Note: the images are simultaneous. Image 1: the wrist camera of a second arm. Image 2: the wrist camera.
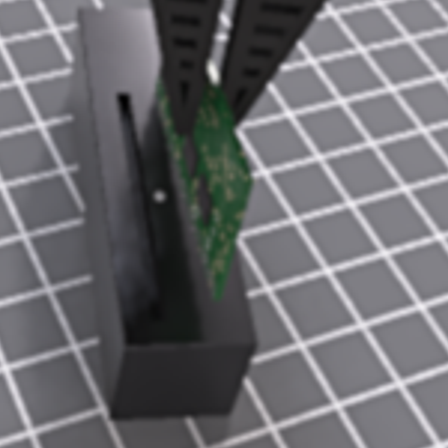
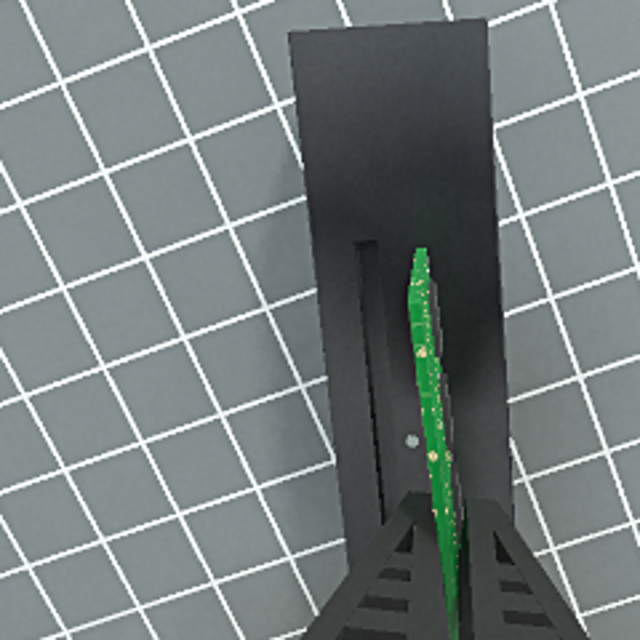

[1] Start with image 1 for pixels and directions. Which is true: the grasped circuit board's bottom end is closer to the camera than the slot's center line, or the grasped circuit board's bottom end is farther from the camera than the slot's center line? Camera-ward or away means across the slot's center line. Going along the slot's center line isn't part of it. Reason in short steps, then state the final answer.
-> Image 1: leading end at (184, 189), slot at (139, 197)
Image 2: leading end at (445, 450), slot at (384, 442)
Let g be the gap along the axis, d the offset away from image 1's camera, and s the offset to the right in image 1
s ≈ 9.8 mm
In image 1 it looks 3.8 mm out along the axis: 0.64 g + 0.76 d - 0.02 s = 3.8
In image 2 it looks -0.1 mm out along the axis: 0.47 g - 0.88 d + 0.07 s = -0.1
Solving: g = 3.2 mm, d = 2.6 mm
Answer: Farther
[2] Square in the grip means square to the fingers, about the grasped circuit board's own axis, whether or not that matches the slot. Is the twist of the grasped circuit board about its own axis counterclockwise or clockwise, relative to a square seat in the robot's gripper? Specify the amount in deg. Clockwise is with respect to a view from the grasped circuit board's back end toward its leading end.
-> Counterclockwise, 13 deg
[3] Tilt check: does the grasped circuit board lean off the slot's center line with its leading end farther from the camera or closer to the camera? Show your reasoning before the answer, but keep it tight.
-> Leading end at (184, 189)
30 mm back along its center line: (206, 90)
If it were straight, that would be at (206, 99)
The difference has a component of 8.7 px farther from the camera
At about 3.28 px/mm, that's 8.7 / 3.28 = 2.7 mm
Its back end leans asin(2.7 / 30) = 5° that way, so its leading end points closer to the camera
Answer: Closer
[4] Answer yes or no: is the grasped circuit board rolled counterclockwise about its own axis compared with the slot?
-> Yes
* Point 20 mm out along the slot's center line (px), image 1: (150, 140)
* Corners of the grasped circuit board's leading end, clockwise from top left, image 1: (154, 99), (161, 98), (219, 296), (212, 296)
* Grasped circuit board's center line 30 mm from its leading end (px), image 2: (447, 544)
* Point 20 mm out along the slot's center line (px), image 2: (375, 508)
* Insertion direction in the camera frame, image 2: [0.00, -0.25, 0.97]
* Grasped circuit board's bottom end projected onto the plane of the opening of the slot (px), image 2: (445, 440)
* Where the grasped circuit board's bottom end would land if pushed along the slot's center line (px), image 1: (182, 198)
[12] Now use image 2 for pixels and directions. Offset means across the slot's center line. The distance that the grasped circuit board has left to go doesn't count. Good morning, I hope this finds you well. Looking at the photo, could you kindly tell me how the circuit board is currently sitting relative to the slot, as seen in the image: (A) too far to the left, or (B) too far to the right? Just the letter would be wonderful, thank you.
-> B
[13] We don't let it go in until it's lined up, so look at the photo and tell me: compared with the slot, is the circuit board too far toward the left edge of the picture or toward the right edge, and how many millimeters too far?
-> Toward the right edge, 10.1 mm
